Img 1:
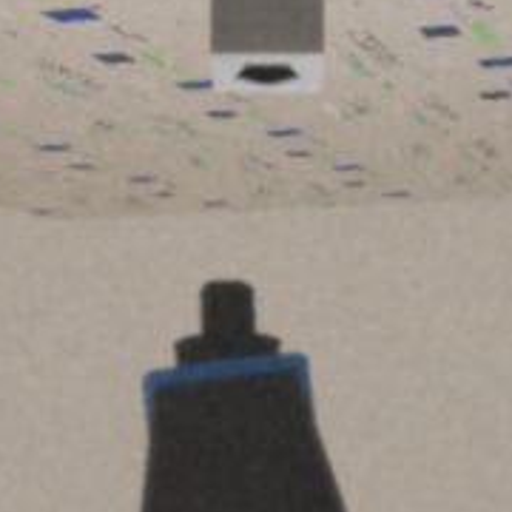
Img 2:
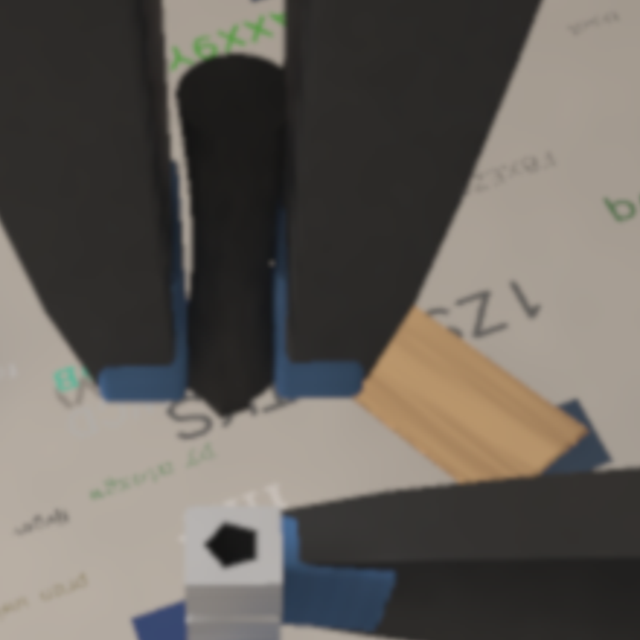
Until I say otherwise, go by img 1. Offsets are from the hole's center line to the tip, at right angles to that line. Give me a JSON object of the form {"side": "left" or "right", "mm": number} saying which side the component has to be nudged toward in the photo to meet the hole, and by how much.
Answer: {"side": "right", "mm": 3.6}
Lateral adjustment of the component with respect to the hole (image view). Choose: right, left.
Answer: Right
